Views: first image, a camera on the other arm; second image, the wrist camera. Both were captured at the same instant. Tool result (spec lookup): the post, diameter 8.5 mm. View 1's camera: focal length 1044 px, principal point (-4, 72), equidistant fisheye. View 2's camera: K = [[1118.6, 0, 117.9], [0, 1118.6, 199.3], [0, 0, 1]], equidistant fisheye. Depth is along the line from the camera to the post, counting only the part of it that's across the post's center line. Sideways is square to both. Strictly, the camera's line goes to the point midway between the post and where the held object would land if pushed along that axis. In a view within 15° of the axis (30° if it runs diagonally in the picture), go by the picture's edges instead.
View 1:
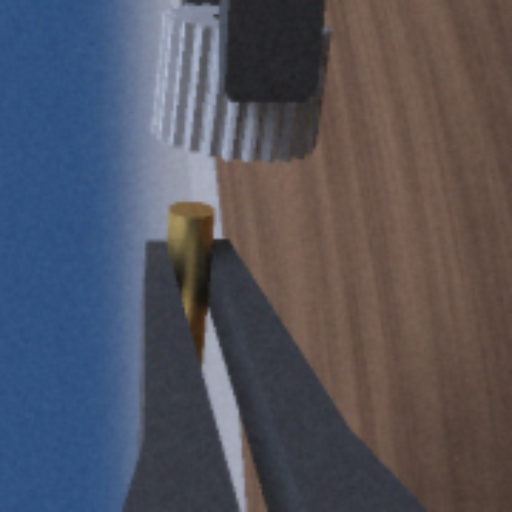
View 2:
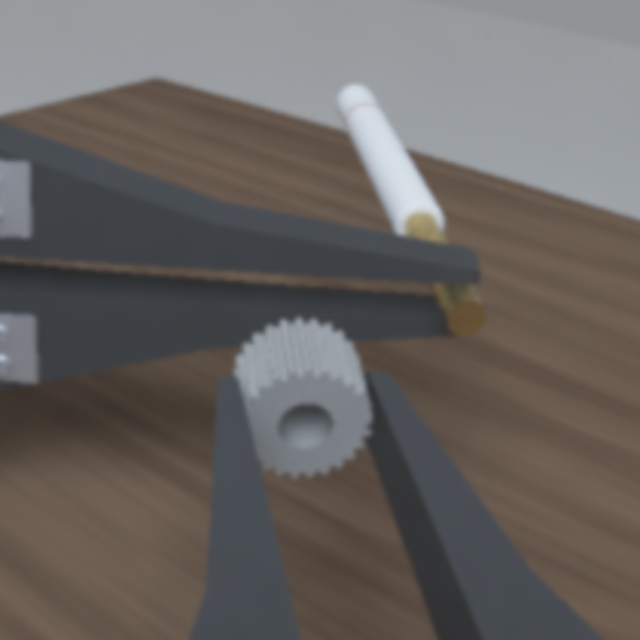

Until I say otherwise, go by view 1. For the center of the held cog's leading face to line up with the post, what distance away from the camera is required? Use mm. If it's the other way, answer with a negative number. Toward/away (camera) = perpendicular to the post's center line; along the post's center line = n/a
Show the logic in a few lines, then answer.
View 1: leading end at (233, 136), post at (191, 209)
View 2: leading end at (296, 371), post at (466, 318)
Let g be the gap along the axis, d the offset away from view 1's camera, and s the offset to the right in view 1
s ≈ 5.9 mm
In view 1 it looks 10.4 mm out along the axis: 0.94 g + 0.35 d - 0.01 s = 10.4
In view 2 it looks -32.1 mm across the axis (right is positive): 0.73 d - 0.68 s = -32.1
Solving: g = 25.5 mm, d = -38.5 mm
So: 38.5
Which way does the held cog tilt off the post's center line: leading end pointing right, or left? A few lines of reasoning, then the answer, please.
Leading end at (233, 136)
10 mm back along its center line: (242, 66)
If it were straight, that would be at (238, 66)
The difference has a component of 4.4 px right
At about 7.27 px/mm, that's 4.4 / 7.27 = 0.6 mm
Its tail end leans asin(0.6 / 10) = 3° that way, so its leading end points left
So: Left
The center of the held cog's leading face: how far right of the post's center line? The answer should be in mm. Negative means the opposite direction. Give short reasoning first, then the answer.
Leading end at (233, 136), post at (191, 209)
Gap along the axis ≈ 25.6 mm
Pushed straight on, it lands at (221, 303)
Its miss has a component of 35.9 px right
Scale that way ≈ 6.06 px/mm
Offset = 35.9 / 6.06 = 5.9 mm
So: 5.9
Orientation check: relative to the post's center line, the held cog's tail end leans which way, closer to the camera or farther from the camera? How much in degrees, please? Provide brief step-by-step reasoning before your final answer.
If it were straight, the held cog would be seen about 73° from end-on
It's seen about 74° from end-on
Its tail end leans 74 - 73 = 1° farther from the camera, so its leading end points closer to the camera
So: Farther, 1 degree
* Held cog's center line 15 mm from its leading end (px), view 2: (304, 420)
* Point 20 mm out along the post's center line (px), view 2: (490, 366)
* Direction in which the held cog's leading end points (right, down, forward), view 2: [0.04, -0.43, 0.90]
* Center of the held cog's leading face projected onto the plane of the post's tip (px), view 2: (284, 308)
